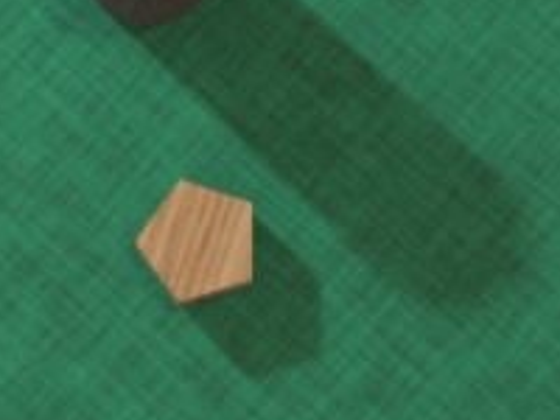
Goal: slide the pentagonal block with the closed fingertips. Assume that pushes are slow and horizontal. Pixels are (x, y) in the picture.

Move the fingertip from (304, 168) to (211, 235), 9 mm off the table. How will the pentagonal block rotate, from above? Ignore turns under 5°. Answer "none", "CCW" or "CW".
none
